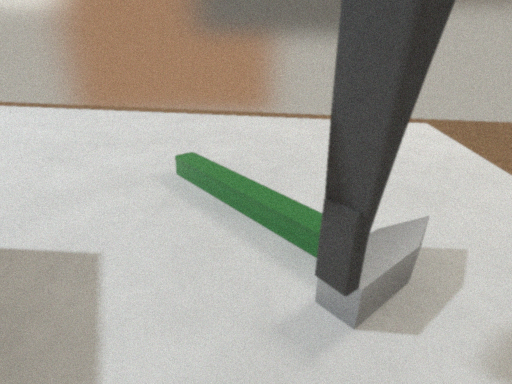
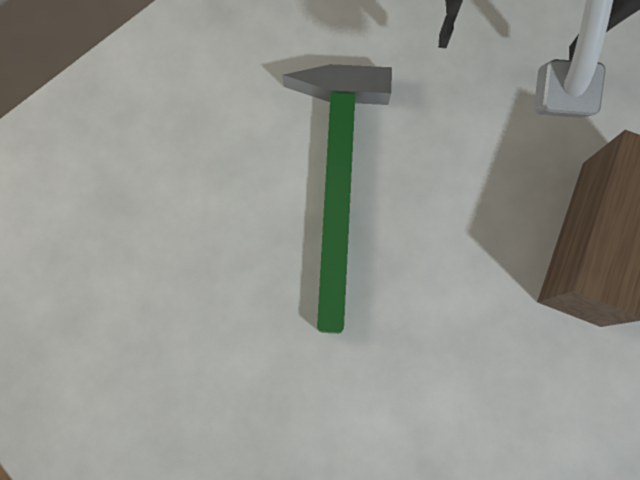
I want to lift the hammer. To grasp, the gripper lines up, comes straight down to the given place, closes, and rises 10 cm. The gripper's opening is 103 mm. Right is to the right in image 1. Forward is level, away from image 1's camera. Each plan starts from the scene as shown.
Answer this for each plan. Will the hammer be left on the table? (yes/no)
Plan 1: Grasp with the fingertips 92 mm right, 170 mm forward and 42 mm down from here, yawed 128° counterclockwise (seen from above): yes
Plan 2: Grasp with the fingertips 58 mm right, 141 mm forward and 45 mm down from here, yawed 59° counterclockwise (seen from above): yes
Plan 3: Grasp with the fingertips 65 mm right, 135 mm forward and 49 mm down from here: no
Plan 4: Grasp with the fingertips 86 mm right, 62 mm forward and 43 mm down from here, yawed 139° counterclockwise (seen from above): yes
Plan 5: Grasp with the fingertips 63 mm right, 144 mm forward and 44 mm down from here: no
